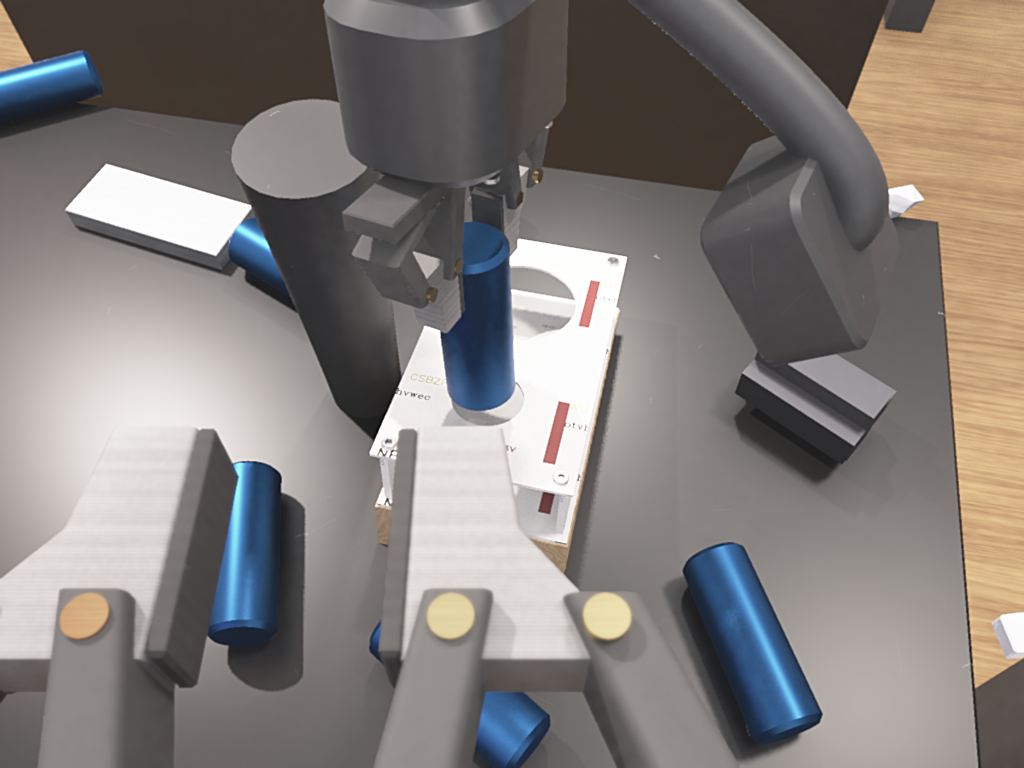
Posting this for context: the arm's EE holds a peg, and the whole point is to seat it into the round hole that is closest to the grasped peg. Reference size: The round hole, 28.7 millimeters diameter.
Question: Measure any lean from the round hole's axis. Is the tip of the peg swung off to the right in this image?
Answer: Yes.
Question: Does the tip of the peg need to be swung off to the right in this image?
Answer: No.
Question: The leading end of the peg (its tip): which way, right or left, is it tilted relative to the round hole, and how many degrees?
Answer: Right, 3.6°
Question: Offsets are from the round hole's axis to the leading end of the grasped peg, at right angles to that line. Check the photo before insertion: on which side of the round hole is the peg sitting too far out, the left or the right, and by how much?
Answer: The left, 2.4 mm
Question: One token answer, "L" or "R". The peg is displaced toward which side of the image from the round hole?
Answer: L
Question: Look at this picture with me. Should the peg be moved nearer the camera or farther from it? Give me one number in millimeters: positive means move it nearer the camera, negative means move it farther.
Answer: -5.9 mm
